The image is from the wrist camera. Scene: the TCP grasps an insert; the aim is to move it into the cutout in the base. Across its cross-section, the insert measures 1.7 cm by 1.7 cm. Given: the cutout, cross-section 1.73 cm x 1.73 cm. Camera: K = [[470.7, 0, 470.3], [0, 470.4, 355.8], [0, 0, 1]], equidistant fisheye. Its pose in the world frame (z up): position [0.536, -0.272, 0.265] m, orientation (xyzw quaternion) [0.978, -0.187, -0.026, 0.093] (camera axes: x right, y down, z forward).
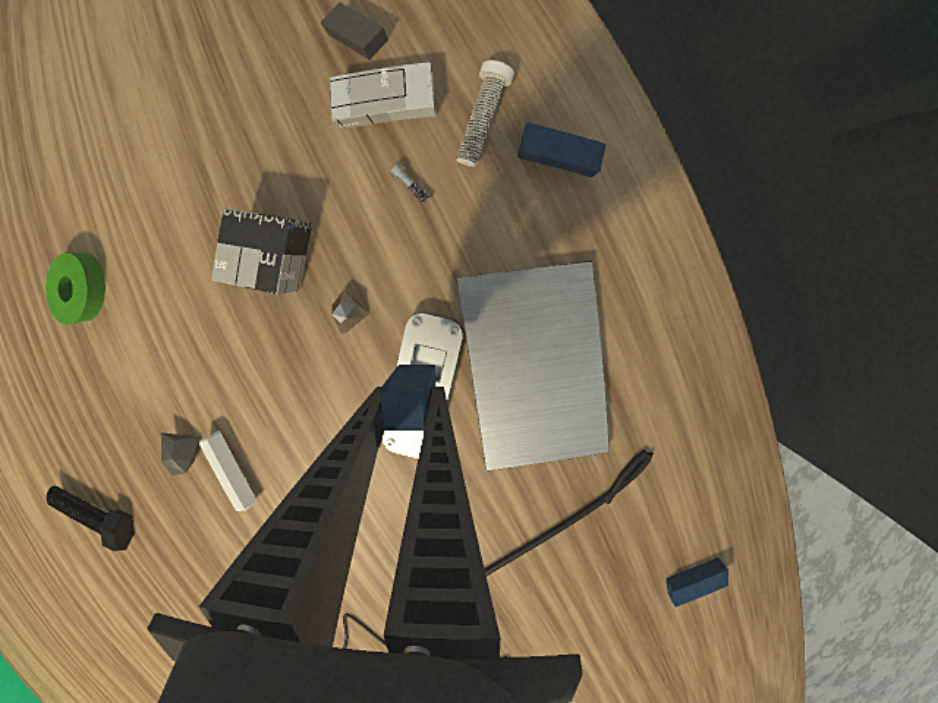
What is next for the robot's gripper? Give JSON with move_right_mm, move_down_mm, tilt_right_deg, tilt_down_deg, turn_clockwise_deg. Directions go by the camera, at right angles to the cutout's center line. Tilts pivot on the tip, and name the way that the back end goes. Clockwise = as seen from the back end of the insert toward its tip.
{"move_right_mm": 0.0, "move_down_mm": 0.0, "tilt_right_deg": 0, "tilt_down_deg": 0, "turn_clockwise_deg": 14}
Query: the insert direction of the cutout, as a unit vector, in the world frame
[0.00, 0.00, -1.00]
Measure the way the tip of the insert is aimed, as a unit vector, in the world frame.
[0.00, 0.00, -1.00]
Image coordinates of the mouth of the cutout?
(427, 363)
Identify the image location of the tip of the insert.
(417, 381)
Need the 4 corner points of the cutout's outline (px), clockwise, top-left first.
(415, 344), (445, 352), (438, 381), (408, 374)
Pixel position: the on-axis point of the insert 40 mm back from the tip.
(404, 407)
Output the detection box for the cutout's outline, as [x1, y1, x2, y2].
[408, 344, 445, 381]
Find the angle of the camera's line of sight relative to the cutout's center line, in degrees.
13°
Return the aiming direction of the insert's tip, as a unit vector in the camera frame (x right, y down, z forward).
[0.02, -0.19, 0.98]
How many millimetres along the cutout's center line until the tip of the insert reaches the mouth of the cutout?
Hard to tell from nearly end-on: roughly 25 to 52 mm. A side view would help.
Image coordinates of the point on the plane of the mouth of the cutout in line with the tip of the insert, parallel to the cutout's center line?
(427, 363)
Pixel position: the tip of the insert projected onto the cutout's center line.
(417, 381)
